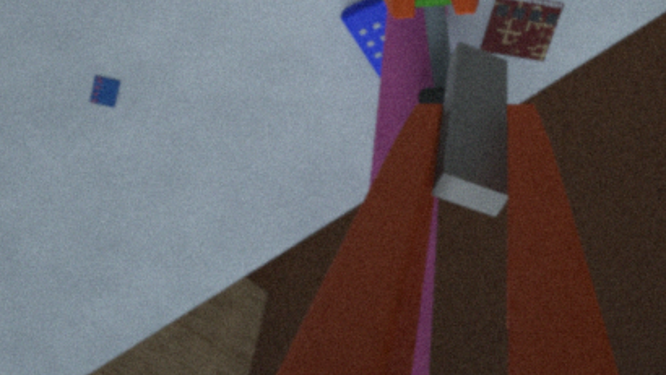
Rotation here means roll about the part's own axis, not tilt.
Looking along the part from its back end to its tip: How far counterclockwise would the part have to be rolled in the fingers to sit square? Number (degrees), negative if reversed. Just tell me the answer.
25
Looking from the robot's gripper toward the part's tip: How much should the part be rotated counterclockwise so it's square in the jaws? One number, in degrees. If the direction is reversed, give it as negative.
25
